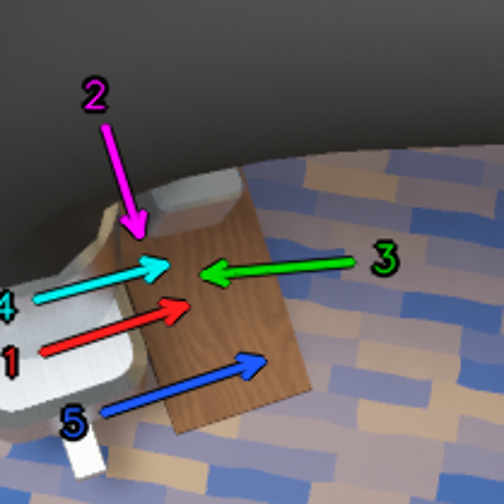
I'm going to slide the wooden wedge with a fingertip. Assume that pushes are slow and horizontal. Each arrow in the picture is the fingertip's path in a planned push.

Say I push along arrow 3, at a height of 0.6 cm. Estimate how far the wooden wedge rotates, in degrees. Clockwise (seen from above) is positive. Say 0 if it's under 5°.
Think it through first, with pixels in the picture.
The push goes from (351, 262) to (205, 274).
In the picture, it goes mostly left.
The center of mass is at (196, 273).
The push's line passes through the center of mass.
Pushing left, through the center of mass, slides it with almost no turn.
Answer: 0
